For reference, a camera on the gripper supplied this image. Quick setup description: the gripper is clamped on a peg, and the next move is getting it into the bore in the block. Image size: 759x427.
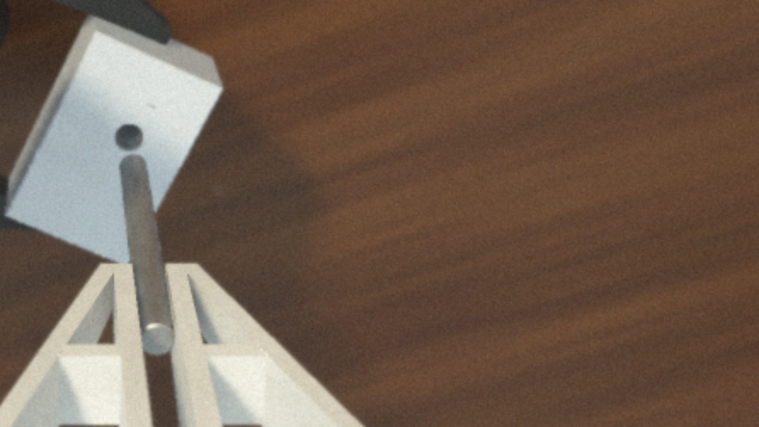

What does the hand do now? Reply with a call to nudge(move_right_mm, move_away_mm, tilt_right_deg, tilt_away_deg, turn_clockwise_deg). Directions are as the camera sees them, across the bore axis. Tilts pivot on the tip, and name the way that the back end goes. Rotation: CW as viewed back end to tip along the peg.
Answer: nudge(-0.1, 0.0, 0, 0, 0)
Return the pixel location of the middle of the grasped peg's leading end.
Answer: (133, 166)
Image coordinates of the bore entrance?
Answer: (129, 137)
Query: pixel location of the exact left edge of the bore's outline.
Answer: (114, 139)
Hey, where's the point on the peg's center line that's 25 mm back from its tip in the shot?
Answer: (143, 239)
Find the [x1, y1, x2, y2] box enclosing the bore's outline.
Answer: [114, 124, 143, 150]
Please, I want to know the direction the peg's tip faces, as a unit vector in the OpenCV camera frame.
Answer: [-0.01, -0.43, 0.90]
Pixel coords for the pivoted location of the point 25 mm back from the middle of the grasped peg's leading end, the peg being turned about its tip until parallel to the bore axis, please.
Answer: (142, 239)
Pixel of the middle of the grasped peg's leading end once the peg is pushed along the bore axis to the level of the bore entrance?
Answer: (129, 137)
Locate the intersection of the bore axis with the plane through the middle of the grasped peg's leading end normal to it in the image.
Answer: (132, 165)
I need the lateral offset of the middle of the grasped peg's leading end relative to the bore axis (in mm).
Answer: 0.1
